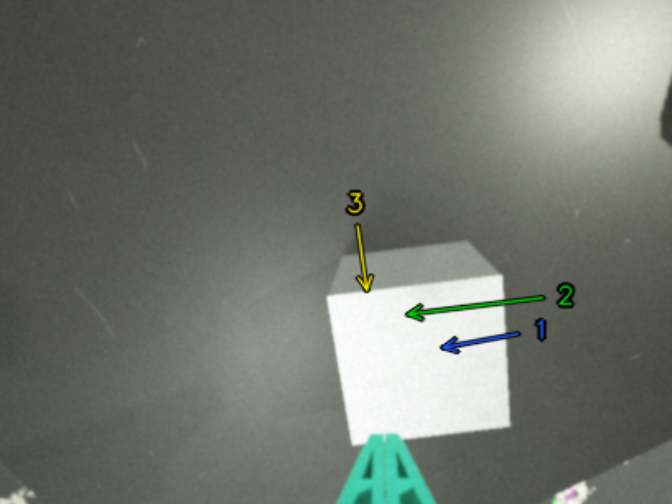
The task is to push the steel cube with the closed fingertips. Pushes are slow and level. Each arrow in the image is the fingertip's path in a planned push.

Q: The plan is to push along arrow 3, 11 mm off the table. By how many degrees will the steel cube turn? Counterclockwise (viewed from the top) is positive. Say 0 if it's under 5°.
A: 11

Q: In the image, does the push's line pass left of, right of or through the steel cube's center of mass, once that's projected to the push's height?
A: Left of it

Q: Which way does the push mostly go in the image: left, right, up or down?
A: down

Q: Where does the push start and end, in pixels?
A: From (357, 225) to (366, 289)
